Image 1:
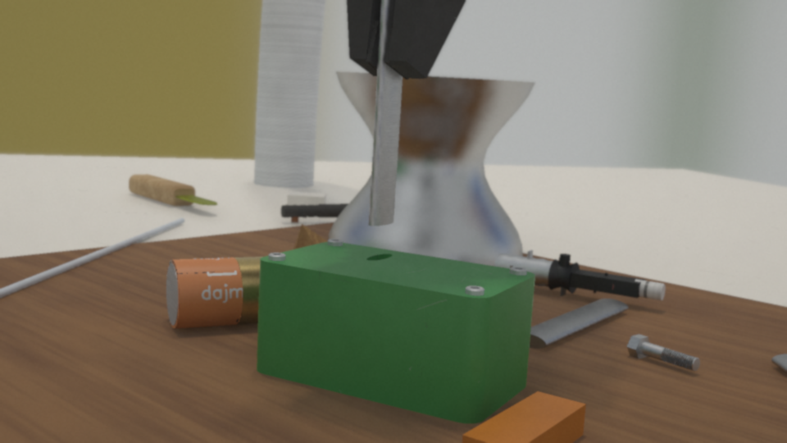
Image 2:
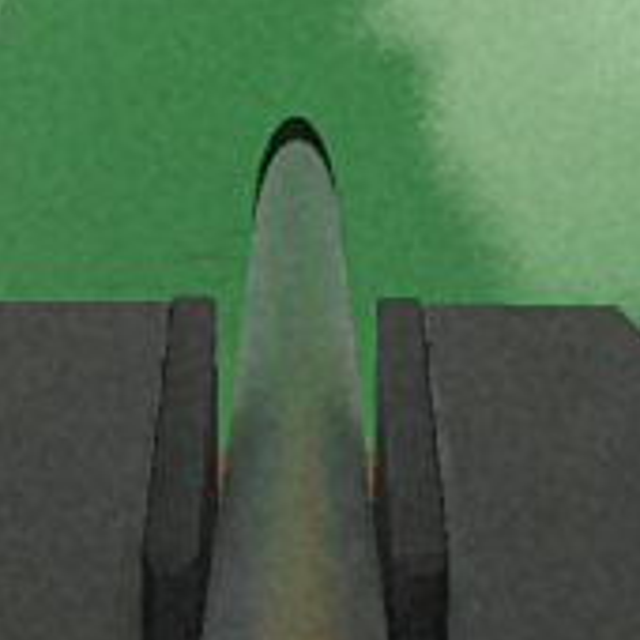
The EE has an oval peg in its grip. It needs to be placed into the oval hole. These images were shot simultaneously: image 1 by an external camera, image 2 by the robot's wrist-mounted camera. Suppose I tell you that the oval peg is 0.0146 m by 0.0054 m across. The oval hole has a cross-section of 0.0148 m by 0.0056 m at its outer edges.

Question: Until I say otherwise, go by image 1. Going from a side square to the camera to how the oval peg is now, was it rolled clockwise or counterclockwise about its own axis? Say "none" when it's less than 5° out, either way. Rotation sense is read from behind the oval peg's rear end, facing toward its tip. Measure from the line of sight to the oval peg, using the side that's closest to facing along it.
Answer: clockwise
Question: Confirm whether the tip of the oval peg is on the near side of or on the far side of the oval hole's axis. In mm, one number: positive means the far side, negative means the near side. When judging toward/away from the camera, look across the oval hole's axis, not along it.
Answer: 0.0
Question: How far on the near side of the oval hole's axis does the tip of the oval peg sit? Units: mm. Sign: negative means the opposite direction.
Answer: 0.0
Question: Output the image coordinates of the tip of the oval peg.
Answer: [381, 223]
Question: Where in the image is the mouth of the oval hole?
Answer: [379, 257]
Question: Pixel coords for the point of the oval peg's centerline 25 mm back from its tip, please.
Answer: [385, 149]
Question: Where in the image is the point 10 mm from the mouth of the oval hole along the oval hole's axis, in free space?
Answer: [381, 228]
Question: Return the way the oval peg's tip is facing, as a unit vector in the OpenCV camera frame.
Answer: [-0.06, 0.99, 0.16]
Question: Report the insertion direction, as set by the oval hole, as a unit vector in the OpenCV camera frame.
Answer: [-0.05, 0.99, 0.16]
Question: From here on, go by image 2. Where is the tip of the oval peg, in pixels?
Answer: [296, 264]
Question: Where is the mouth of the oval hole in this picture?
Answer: [295, 230]
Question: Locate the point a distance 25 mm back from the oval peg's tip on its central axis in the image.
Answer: [296, 366]
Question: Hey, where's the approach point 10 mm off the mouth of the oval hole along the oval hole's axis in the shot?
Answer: [296, 259]
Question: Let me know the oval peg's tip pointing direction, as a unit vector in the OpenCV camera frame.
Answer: [0.00, 0.02, 1.00]
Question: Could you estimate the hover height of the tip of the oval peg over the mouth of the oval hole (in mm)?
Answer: 11.6
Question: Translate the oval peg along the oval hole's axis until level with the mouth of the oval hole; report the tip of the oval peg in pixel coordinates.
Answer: [296, 230]
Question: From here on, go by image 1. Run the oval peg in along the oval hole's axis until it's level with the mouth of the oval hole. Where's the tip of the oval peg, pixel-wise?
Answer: [379, 257]
